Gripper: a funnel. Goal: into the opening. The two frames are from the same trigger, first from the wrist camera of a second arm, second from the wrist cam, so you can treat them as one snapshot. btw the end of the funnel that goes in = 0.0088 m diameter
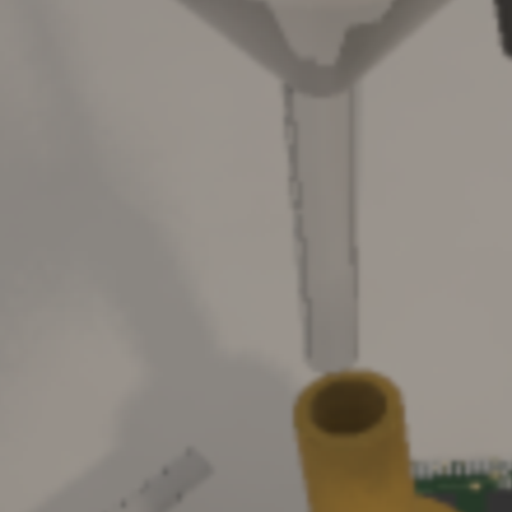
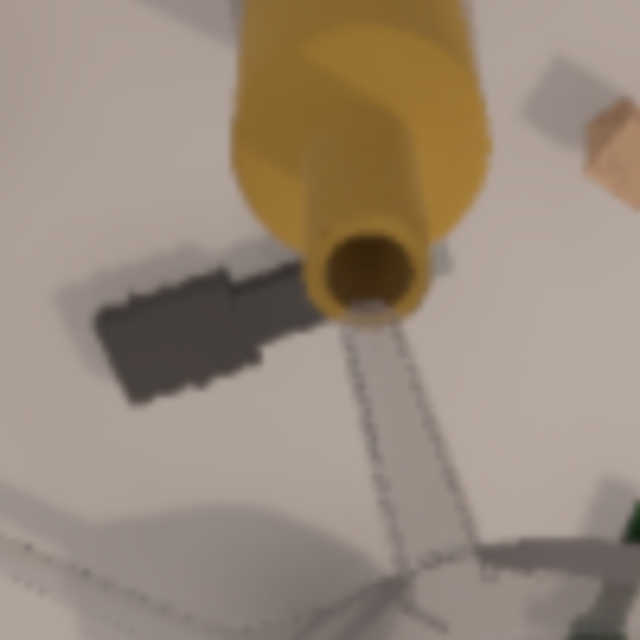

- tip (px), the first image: x=331, y=354
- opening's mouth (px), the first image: x=347, y=406
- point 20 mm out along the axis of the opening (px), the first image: x=331, y=302
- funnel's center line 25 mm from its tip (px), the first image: x=326, y=222
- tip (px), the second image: x=370, y=329
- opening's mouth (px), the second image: x=369, y=274
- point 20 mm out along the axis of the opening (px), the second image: x=374, y=355
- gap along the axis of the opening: 11.5 mm
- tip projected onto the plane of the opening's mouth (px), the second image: x=367, y=284
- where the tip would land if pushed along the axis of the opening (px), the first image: x=340, y=412
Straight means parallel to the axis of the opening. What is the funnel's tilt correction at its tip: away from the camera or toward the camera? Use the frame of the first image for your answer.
The tip needs 5° toward the camera.
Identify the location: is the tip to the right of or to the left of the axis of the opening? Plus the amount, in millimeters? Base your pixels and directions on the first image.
1.1 mm left
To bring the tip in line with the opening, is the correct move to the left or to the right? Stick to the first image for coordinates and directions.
right
